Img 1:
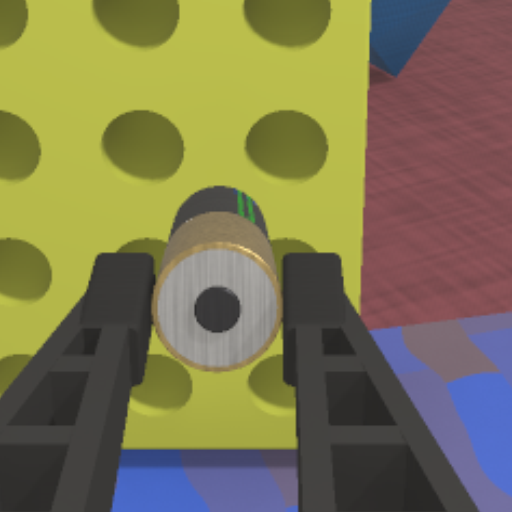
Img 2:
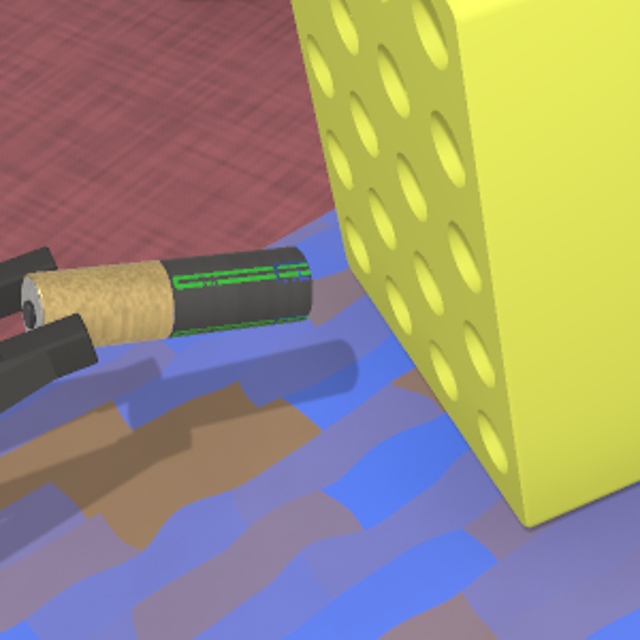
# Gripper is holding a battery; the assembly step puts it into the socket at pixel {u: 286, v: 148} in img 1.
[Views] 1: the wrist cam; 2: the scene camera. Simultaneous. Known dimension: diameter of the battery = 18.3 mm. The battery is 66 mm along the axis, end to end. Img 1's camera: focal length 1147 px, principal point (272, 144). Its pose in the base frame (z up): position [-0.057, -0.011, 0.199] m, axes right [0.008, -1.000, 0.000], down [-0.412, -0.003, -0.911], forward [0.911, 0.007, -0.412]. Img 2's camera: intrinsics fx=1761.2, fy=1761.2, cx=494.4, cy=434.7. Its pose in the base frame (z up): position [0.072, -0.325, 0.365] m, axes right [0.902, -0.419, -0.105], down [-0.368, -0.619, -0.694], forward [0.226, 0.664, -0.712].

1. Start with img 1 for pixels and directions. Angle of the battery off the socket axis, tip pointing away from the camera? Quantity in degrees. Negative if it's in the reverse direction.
20
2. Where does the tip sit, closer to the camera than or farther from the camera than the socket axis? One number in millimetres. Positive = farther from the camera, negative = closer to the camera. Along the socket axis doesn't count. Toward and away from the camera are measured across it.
0.8
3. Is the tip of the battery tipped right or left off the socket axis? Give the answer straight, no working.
Left
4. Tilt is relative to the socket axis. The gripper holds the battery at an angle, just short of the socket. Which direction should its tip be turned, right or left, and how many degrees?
Right, 2 degrees
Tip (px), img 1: (219, 232)
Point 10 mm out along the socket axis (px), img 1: (286, 167)
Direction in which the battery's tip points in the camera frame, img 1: [-0.04, -0.09, 1.00]
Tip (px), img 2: (298, 283)
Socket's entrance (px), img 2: (464, 257)
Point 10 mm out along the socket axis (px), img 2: (426, 272)
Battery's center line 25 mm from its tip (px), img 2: (200, 294)
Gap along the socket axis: 38.4 mm
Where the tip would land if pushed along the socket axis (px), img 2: (442, 228)
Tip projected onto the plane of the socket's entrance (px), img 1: (226, 149)
